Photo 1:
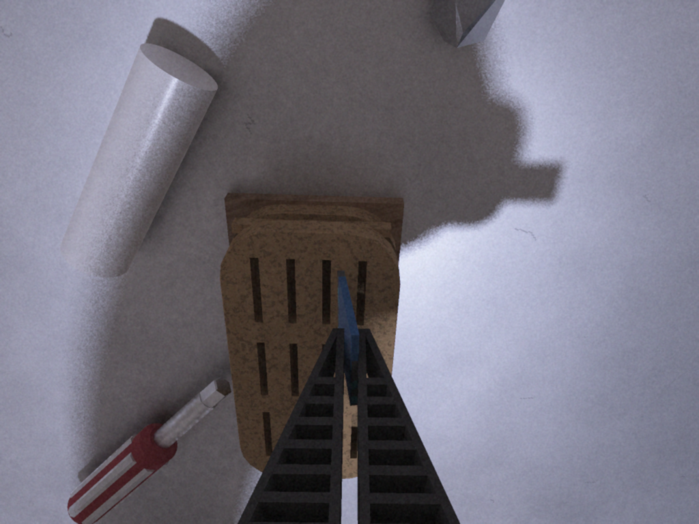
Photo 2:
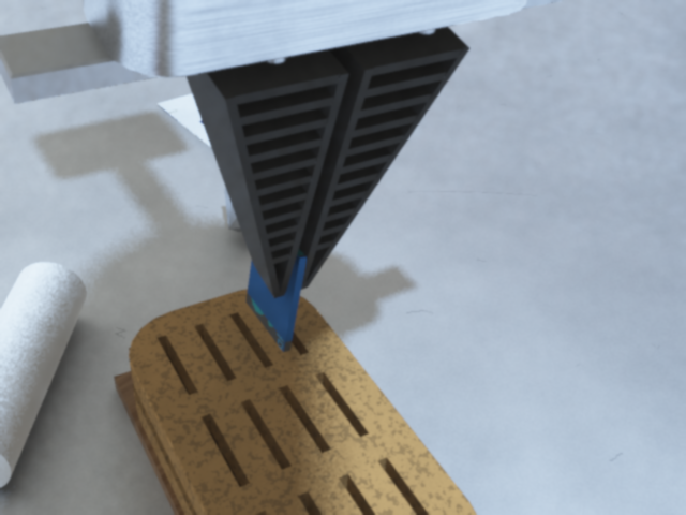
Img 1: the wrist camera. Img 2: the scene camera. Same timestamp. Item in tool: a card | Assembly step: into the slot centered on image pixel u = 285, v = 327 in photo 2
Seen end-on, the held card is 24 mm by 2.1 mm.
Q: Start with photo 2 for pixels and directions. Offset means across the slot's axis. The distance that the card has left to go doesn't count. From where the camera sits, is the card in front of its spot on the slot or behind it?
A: in front
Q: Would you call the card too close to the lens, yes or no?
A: Yes
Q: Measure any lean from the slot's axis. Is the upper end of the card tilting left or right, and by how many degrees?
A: Right, 7 degrees
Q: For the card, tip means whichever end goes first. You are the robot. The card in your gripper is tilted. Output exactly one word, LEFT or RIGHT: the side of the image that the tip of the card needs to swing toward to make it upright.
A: RIGHT
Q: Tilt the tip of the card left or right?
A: Right
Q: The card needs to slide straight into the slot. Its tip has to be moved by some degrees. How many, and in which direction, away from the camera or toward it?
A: 4 degrees, away from the camera.
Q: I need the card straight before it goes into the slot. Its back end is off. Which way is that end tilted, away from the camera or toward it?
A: Away from the camera.
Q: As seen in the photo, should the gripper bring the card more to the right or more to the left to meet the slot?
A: It should bring it more to the right.
